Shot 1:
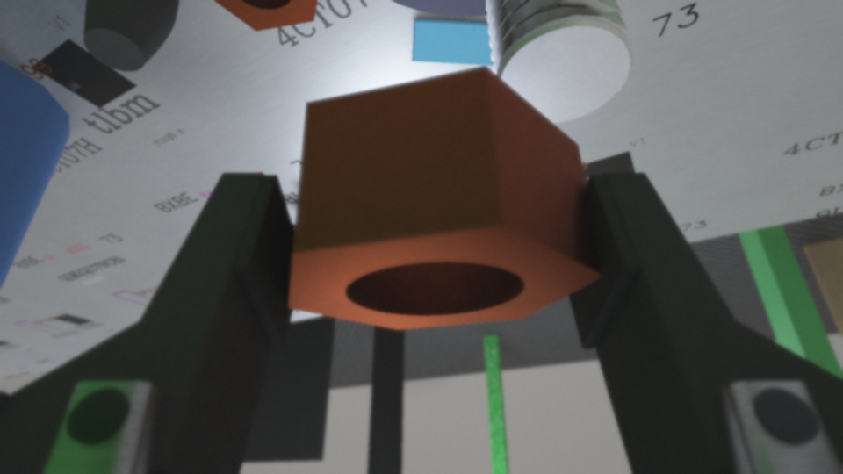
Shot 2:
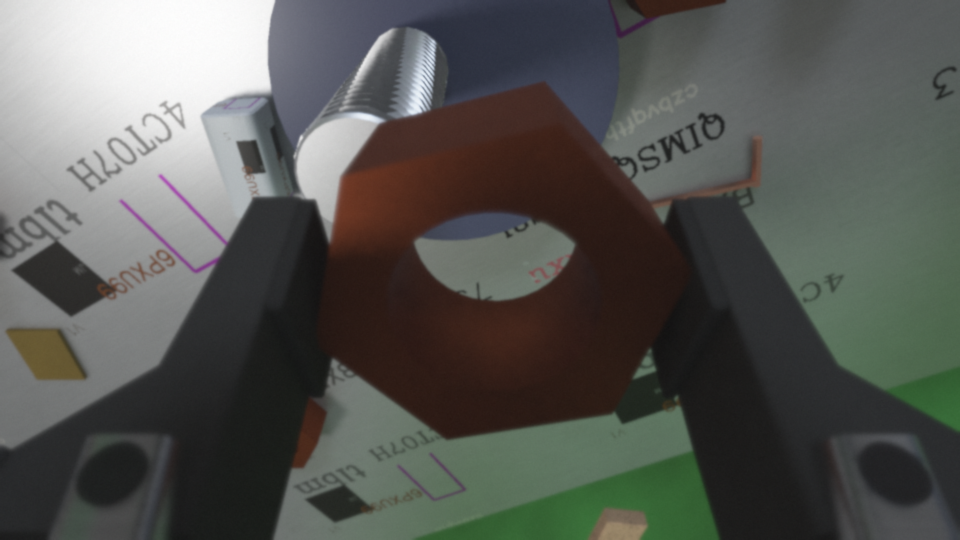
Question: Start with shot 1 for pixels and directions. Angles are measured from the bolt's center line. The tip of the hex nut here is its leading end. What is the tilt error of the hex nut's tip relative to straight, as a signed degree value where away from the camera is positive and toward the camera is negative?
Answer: -4°

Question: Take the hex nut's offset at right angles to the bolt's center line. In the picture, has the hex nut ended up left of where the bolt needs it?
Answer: Yes

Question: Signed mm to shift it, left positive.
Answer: -23 mm
